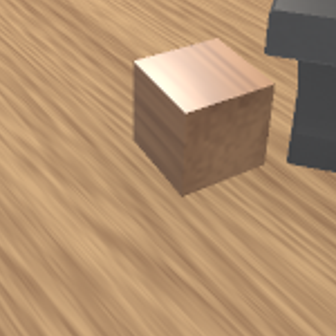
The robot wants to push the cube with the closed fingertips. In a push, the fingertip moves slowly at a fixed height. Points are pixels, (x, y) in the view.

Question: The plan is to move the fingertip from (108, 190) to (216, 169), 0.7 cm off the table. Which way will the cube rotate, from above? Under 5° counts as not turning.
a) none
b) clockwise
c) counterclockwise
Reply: c
